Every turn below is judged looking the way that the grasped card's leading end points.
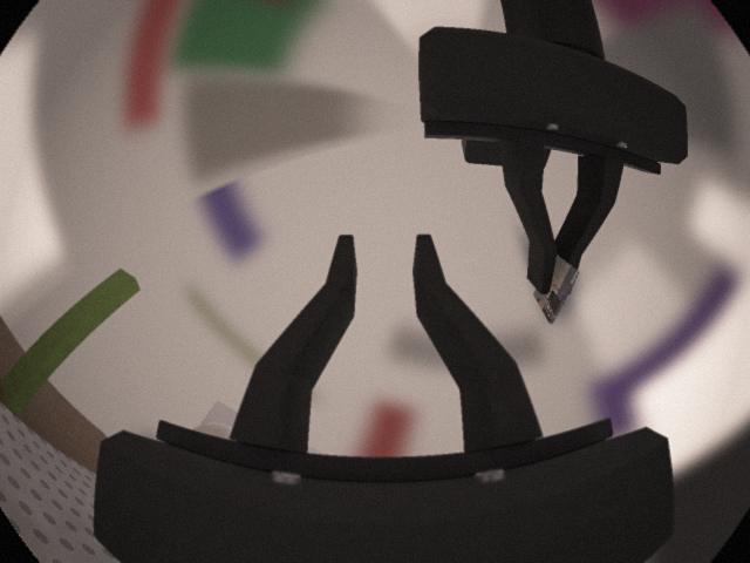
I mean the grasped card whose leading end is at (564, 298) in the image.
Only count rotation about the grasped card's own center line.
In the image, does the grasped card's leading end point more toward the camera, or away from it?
Toward

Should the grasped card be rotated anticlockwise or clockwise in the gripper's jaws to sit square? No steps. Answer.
Clockwise
